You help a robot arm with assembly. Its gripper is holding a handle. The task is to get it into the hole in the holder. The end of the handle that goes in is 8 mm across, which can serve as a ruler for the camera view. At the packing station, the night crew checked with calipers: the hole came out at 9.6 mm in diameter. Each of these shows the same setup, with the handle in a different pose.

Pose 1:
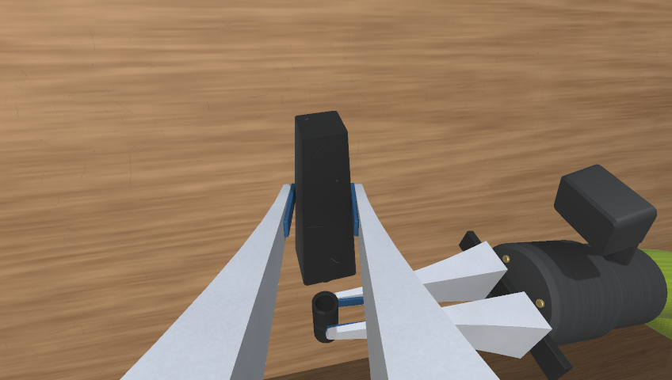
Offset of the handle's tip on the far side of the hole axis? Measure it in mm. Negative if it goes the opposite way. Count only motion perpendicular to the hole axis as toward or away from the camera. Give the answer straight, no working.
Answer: 5

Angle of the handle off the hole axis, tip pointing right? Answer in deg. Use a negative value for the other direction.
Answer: 0

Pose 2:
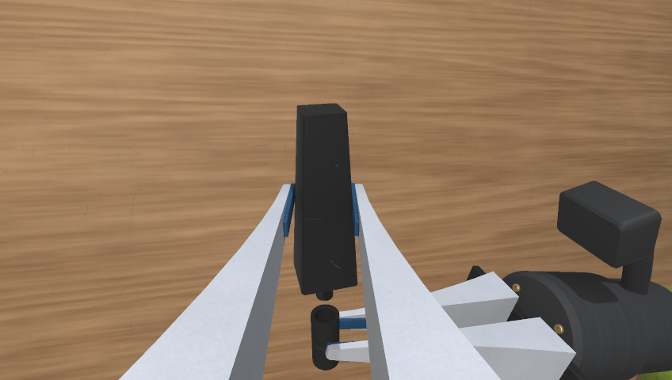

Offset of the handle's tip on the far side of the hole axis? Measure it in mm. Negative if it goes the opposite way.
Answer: 0

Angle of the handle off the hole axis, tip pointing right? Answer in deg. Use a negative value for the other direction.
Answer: 0

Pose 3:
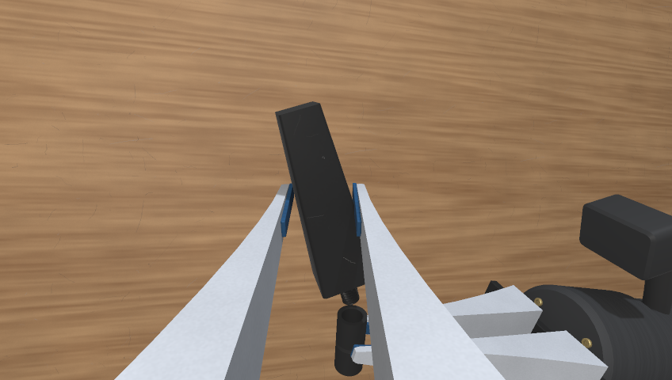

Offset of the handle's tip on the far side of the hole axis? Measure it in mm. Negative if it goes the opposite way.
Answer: -1

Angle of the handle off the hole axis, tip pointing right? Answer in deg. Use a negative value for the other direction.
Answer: 17

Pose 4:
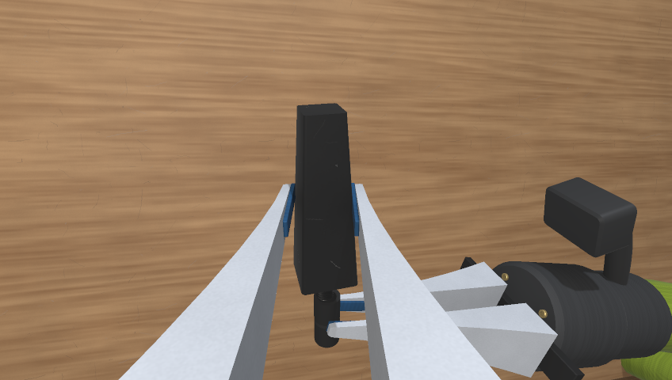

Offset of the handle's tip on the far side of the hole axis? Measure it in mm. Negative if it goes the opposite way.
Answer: -15

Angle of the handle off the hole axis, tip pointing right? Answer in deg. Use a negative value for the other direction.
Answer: 1

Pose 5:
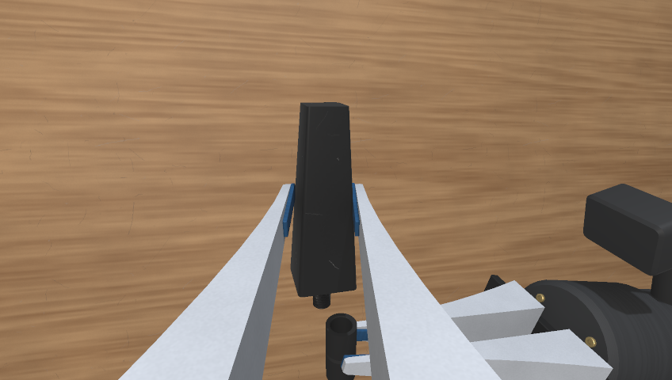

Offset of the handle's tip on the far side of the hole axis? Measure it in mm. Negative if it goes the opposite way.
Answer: 5

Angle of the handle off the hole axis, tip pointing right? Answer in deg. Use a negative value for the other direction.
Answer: -1

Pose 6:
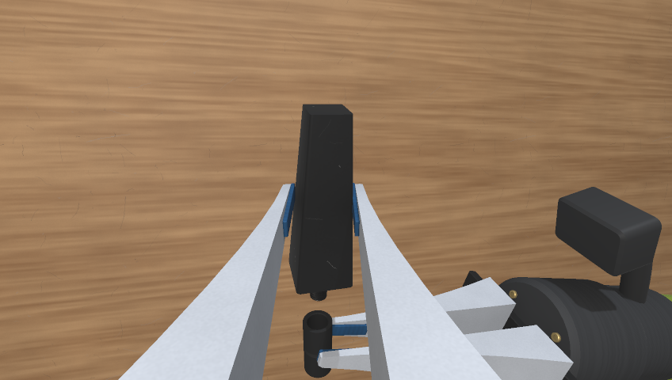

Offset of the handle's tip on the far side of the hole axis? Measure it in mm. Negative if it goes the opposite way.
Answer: 4

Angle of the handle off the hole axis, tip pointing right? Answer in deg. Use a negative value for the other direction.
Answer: -2

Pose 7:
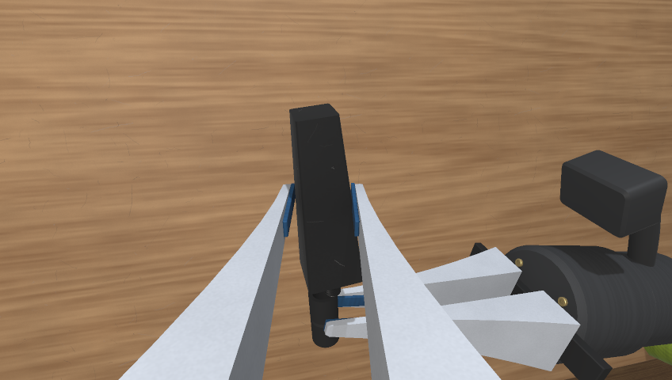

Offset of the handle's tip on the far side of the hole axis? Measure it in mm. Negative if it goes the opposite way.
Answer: -1

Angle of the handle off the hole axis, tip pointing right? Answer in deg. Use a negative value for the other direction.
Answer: 2

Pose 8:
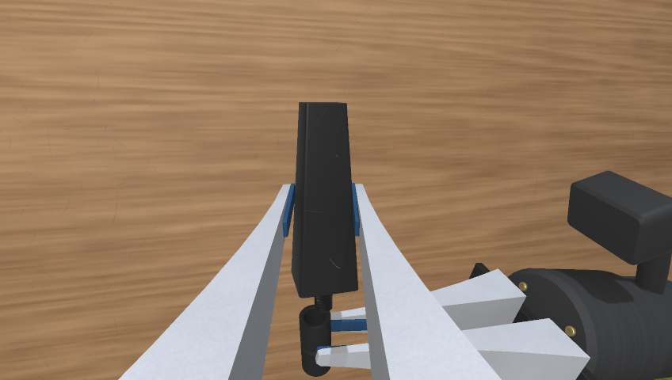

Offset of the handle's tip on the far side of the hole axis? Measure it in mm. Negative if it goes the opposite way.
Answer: 2

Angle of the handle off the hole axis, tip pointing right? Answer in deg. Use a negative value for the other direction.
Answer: -1
